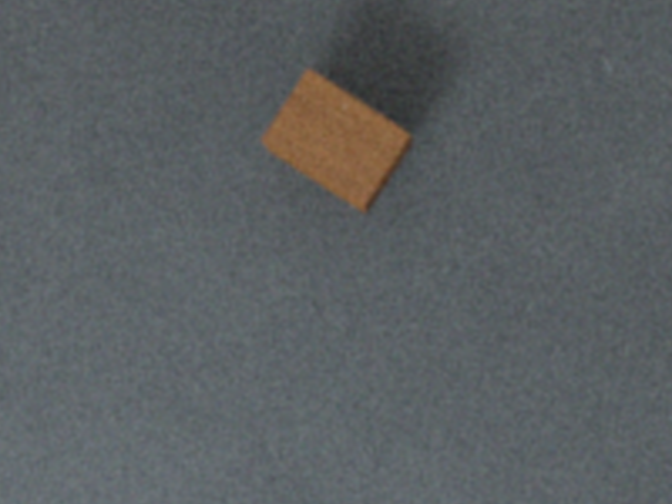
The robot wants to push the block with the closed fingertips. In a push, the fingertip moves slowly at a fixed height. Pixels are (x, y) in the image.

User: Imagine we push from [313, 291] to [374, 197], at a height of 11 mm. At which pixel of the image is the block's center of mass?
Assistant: [338, 143]

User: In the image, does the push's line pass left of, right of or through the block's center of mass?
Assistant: Right of it

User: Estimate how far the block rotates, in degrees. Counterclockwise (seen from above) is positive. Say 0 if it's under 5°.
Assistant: 33
